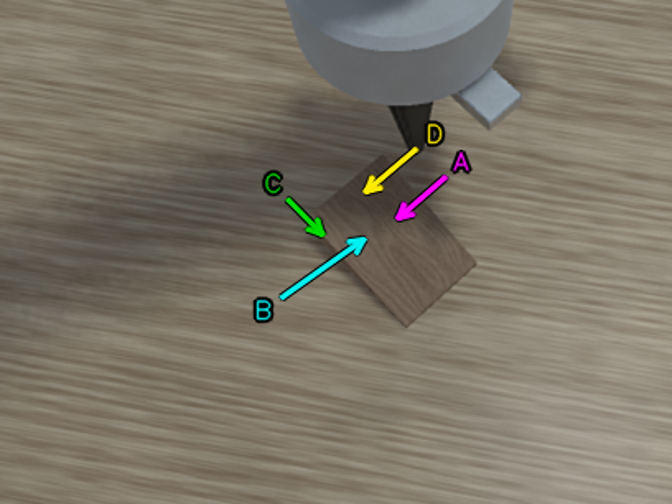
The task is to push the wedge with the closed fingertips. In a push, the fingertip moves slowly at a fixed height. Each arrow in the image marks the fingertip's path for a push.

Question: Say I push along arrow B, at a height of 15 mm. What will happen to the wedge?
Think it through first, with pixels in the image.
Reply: The push goes from (282, 297) to (363, 239).
In the image, it goes mostly right.
The center of mass is at (383, 232). Projected to the push's height, it's at (381, 226).
The push's line passes through the center of mass.
Pushing right, through the center of mass, slides it with almost no turn.
Answer: It slides along with almost no turn.
